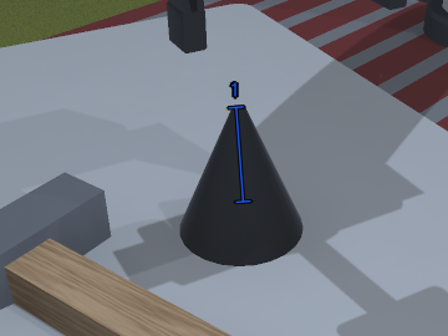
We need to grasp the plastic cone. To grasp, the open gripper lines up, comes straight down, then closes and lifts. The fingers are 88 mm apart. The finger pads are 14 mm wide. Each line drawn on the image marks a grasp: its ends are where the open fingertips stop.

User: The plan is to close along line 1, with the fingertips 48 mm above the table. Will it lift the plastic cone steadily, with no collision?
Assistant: Yes
